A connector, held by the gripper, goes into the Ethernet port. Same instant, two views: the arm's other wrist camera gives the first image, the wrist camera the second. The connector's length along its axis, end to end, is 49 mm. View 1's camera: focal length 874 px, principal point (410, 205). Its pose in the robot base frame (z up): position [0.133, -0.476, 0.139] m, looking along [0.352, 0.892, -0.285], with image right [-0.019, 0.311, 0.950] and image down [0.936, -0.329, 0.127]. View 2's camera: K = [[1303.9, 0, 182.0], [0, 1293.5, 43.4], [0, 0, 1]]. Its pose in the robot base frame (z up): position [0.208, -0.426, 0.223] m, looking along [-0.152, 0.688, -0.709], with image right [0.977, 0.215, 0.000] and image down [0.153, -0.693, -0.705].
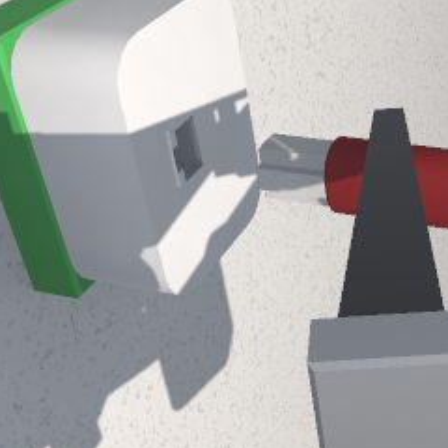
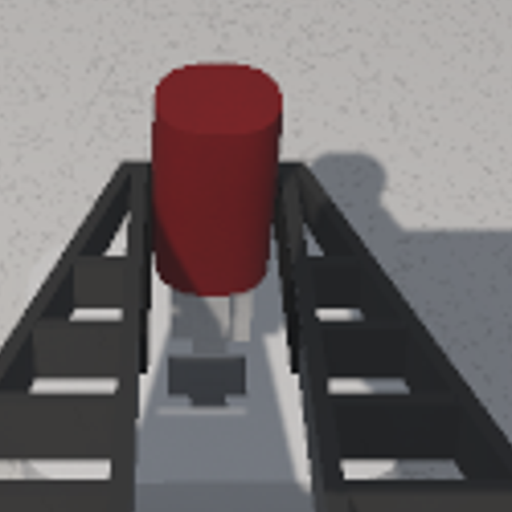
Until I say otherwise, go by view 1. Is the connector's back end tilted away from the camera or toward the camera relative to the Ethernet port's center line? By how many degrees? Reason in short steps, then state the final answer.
If it were straight, the connector would be seen about 64° from end-on
It's seen about 65° from end-on
Its back end leans 65 - 64 = 1° away from the camera, so its tip points toward the camera
Final answer: 1 degree away
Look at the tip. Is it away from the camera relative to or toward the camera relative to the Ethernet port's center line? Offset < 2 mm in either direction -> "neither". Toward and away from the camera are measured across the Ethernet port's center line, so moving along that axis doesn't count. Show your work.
View 1: tip at (268, 165), Ethernet port at (189, 148)
View 2: tip at (208, 321), Ethernet port at (207, 375)
Let g be the gap along the axis, d the offset away from view 1's camera, and s the offset downward in view 1
s ≈ 1.5 mm
In view 1 it looks 16.1 mm out along the axis: 0.86 g + 0.52 d = 16.1
In view 2 it looks 0.0 mm across the axis (right is positive): 0.5 d + 0.86 s = 0.0
Solving: g = 20.3 mm, d = -2.6 mm
Final answer: toward
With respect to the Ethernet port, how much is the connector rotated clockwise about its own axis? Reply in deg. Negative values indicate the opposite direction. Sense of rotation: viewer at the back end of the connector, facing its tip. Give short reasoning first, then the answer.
Across its tip, its midline runs from (264, 140) to (271, 189)
Matched to the Ethernet port, that would run from (264, 140) to (272, 189)
So it's rolled about 1° clockwise
Final answer: 1
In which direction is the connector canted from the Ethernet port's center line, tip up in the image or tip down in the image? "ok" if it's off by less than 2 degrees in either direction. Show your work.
Tip at (268, 165)
30 mm back along its center line: (406, 183)
If it were straight, that would be at (406, 182)
The difference has a component of 0.8 px down in the image
At about 5.09 px/mm, that's 0.8 / 5.09 = 0.2 mm
Its back end leans asin(0.2 / 30) = 0° that way
Final answer: ok
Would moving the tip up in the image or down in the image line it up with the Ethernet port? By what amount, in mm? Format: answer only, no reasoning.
1.5 mm up
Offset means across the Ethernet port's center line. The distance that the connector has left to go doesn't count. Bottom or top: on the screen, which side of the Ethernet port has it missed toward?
bottom
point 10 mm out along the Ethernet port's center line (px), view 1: (230, 153)
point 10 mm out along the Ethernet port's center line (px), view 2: (208, 342)
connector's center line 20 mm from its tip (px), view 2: (212, 240)
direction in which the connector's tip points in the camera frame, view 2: [-0.01, 0.71, 0.70]
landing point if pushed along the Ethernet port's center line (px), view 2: (206, 392)
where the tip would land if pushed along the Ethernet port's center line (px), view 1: (182, 154)
